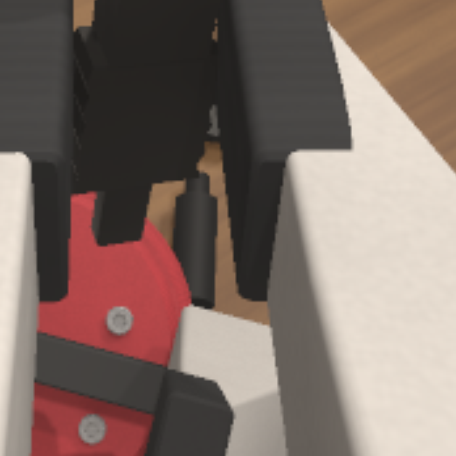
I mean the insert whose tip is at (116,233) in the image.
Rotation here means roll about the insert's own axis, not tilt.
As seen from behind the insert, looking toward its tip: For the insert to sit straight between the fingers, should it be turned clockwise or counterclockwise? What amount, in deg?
15° clockwise
